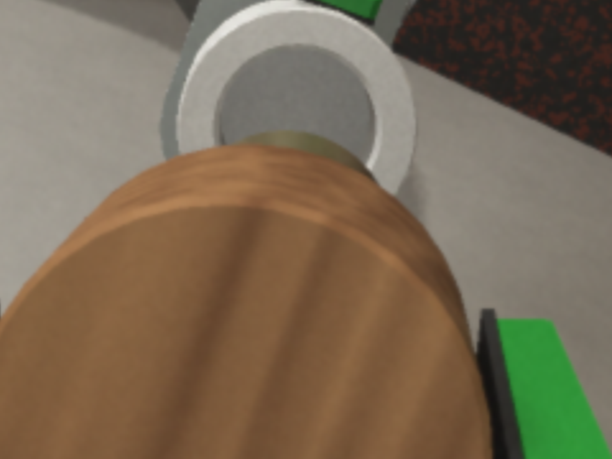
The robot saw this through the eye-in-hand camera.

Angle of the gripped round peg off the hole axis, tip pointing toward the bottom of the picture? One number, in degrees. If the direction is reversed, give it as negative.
0
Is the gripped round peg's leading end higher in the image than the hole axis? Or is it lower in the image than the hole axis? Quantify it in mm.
lower, 2.2 mm
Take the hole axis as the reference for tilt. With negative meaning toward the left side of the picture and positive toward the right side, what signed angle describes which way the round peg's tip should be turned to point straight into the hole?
-4°
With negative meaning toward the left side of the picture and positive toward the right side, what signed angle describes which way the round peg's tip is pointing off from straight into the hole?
+4°
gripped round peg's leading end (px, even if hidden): (286,233)
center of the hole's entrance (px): (297,128)
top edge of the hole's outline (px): (297,49)
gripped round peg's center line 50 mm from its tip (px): (249,370)
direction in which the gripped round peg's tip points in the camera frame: [0.06, -0.16, 0.99]
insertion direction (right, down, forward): [-0.01, -0.16, 0.99]
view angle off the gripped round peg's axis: 11 degrees
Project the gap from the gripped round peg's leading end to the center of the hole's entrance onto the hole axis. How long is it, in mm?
Can't tell exactly from nearly end-on: roughly 50 to 74 mm. A side view would settle it.
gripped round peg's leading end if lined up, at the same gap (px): (315,211)
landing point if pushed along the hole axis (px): (276,144)
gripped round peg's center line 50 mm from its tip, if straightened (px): (301,369)
